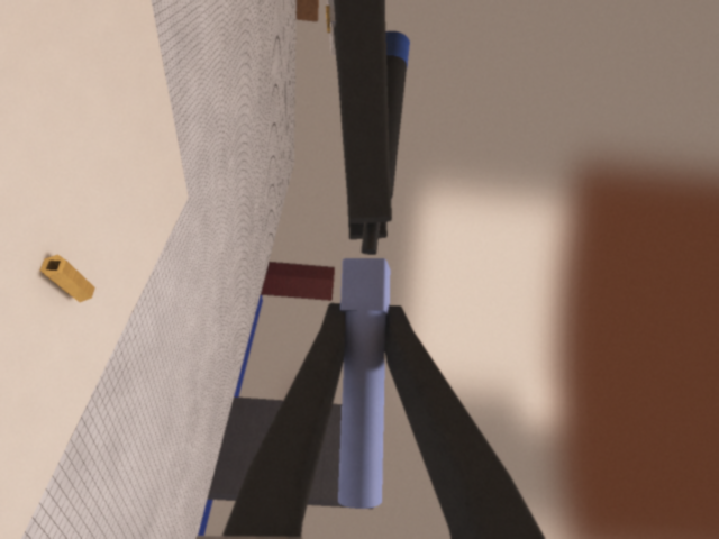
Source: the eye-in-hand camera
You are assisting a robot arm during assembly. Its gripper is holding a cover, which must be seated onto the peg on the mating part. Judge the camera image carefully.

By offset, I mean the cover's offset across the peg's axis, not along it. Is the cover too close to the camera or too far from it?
Too far
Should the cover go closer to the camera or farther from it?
Closer
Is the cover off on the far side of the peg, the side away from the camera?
Yes
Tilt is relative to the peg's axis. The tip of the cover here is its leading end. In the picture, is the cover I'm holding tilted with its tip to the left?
Yes
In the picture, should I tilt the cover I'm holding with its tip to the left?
No
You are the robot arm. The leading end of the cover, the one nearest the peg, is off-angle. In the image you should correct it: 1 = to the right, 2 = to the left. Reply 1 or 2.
1
